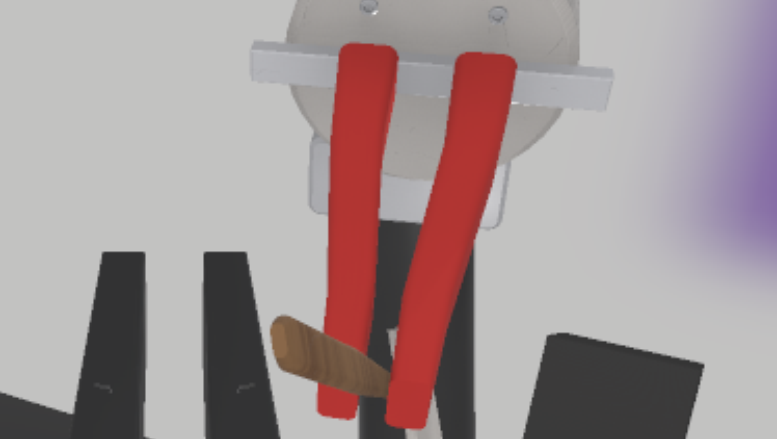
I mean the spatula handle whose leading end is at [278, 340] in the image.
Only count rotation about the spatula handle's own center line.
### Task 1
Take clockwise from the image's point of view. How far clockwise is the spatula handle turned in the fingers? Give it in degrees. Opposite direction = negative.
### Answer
-17
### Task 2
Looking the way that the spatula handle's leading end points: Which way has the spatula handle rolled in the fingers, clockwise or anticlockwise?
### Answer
Clockwise
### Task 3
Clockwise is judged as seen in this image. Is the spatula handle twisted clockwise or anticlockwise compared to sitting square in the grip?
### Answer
Anticlockwise
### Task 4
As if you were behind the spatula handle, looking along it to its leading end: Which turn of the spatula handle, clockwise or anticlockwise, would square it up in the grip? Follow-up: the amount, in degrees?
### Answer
Anticlockwise, 17 degrees
